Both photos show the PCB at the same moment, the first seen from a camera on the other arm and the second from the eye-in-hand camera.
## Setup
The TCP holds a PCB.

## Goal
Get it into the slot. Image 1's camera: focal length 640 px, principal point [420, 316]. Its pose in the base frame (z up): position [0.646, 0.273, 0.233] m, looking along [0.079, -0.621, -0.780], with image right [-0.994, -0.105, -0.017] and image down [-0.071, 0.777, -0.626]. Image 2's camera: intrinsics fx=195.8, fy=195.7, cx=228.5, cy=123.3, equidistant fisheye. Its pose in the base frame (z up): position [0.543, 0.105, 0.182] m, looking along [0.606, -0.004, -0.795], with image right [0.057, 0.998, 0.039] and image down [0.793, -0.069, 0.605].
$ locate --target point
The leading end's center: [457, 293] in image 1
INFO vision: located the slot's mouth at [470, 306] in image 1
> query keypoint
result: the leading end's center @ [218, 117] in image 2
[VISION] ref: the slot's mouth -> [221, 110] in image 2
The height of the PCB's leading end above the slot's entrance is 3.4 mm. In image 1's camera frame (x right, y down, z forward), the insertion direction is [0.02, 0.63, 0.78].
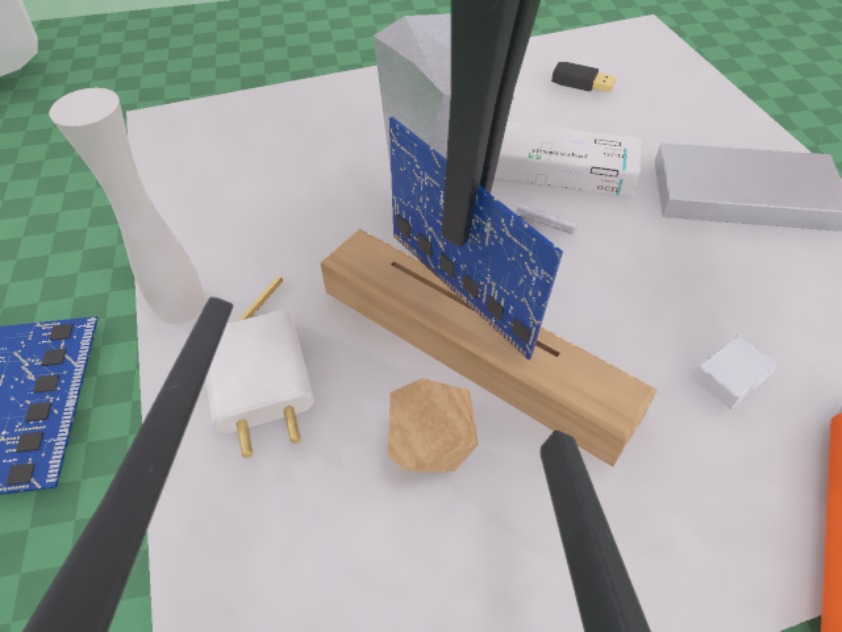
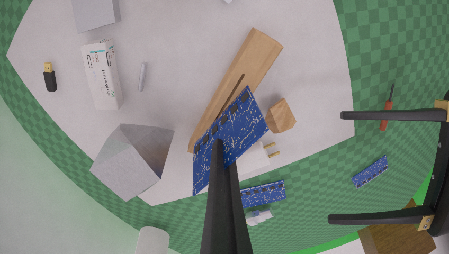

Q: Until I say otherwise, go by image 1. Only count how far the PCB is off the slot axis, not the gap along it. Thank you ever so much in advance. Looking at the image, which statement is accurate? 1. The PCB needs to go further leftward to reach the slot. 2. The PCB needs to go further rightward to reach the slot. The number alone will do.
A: 2

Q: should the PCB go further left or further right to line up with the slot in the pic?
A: further right

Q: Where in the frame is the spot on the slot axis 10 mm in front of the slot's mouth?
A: [471, 290]

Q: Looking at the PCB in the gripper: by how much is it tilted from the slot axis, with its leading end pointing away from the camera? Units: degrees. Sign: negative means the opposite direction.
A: 4

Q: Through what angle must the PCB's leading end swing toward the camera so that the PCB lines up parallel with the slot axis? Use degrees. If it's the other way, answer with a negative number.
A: 4

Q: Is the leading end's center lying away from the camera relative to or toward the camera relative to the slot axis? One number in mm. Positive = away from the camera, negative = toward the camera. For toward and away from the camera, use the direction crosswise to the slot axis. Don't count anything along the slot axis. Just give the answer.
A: 3.6

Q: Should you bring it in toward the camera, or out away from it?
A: In toward the camera

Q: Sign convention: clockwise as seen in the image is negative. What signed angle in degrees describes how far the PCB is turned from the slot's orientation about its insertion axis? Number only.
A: -12

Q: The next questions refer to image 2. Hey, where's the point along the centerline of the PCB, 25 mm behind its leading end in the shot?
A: [220, 133]

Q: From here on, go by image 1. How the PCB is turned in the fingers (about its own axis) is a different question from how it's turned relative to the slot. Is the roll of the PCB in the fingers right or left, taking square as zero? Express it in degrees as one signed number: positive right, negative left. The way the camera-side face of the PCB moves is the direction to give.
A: -12

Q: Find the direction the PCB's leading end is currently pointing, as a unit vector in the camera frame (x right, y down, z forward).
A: [-0.01, 0.56, 0.83]

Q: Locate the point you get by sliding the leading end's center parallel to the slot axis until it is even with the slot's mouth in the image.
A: [457, 299]

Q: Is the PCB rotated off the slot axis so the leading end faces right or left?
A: left

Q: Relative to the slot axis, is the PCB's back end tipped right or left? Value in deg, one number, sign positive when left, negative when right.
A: -2

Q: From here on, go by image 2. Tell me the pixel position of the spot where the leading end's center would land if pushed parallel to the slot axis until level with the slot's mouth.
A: [218, 115]

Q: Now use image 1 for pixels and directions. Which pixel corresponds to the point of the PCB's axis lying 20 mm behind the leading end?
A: [460, 264]

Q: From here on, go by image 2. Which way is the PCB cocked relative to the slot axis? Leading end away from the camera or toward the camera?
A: away
